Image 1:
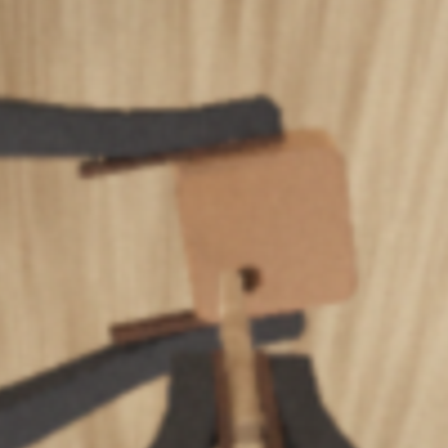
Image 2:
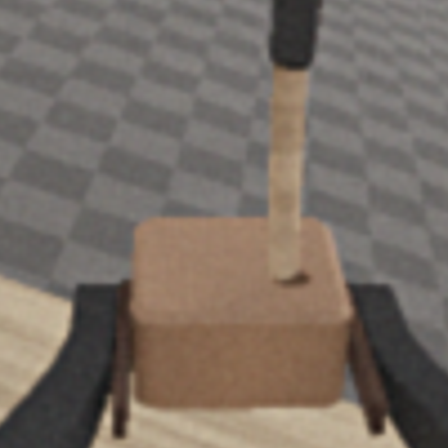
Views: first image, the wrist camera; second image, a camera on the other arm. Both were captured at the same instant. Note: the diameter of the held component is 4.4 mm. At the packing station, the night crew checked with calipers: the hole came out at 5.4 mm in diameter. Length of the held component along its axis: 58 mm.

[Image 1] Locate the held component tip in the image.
(229, 279)

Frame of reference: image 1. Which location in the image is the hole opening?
(248, 280)

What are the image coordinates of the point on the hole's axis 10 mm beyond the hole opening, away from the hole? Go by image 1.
(253, 301)

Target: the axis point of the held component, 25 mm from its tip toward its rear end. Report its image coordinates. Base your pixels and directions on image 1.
(235, 334)

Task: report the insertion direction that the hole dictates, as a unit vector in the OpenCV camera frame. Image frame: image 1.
[-0.10, -0.47, 0.88]

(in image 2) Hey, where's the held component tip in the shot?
(281, 272)

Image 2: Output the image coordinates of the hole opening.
(291, 276)

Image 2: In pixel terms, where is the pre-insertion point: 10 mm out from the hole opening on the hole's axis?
(295, 215)

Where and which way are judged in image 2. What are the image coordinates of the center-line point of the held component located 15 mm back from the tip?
(285, 178)

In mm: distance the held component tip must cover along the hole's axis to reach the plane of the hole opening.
3 mm

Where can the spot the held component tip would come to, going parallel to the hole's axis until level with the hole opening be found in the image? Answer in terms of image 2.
(280, 288)

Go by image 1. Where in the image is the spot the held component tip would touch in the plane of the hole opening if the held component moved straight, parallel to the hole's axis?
(228, 273)

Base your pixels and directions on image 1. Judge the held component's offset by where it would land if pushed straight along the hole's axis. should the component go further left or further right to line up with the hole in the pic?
further right

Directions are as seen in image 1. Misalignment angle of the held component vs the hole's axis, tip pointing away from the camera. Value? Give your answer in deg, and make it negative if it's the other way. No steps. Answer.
1

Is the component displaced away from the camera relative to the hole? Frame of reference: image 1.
No

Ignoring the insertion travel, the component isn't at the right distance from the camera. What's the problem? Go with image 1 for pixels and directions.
It's too close to the camera.

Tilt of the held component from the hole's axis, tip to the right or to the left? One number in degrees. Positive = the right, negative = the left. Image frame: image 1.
1
